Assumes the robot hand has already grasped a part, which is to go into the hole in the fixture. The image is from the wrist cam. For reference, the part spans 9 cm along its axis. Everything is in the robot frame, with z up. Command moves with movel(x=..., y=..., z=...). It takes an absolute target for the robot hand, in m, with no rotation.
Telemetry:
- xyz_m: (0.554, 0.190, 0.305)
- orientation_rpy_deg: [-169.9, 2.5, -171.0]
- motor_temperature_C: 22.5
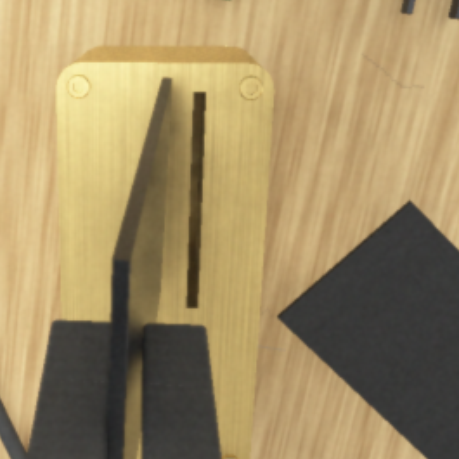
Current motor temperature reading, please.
22.5 C
